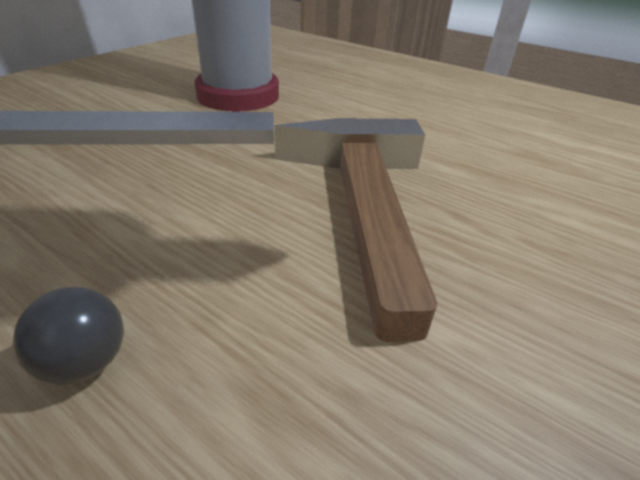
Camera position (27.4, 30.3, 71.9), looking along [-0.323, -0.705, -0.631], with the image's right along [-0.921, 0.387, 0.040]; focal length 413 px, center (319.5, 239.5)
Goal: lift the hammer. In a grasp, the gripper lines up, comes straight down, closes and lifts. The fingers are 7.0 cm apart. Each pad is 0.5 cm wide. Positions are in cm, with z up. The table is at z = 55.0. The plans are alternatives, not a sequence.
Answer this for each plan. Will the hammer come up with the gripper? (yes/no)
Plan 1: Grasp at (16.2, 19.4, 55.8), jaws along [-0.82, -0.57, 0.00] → no
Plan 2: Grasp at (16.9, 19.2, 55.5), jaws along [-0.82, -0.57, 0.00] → no
